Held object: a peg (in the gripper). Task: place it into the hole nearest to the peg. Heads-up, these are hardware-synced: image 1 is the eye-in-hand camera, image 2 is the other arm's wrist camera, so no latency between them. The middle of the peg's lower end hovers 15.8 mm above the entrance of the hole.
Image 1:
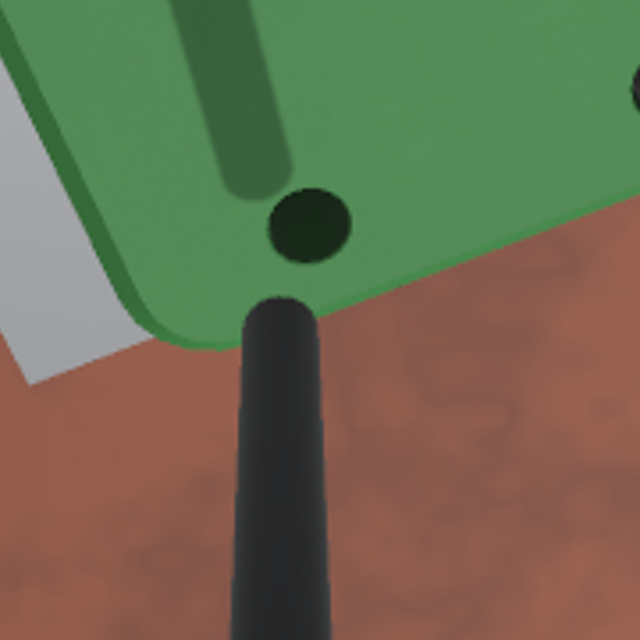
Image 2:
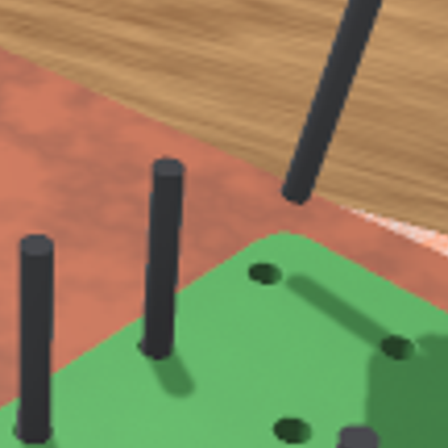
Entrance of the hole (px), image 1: (309, 226)
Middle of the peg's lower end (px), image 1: (280, 331)
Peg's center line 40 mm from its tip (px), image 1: (280, 614)
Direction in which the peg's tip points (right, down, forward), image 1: [-0.01, -0.42, 0.91]
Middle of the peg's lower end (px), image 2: (295, 194)
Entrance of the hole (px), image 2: (265, 273)
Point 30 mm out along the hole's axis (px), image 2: (281, 126)
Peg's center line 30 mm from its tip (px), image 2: (347, 51)
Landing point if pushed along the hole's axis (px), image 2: (286, 269)
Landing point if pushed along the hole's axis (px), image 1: (255, 224)

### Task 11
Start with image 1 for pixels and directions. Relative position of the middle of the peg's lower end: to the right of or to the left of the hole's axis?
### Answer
Left

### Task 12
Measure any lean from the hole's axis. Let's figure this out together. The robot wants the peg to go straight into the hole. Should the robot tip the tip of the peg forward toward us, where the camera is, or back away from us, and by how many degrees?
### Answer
Forward toward us, 10 degrees.

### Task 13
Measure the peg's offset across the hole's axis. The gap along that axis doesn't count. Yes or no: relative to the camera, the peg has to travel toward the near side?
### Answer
No

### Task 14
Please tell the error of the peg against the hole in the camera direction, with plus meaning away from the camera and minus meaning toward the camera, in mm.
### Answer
-1 mm

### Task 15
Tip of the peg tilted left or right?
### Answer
Right

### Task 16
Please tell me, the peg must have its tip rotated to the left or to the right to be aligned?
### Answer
To the left.
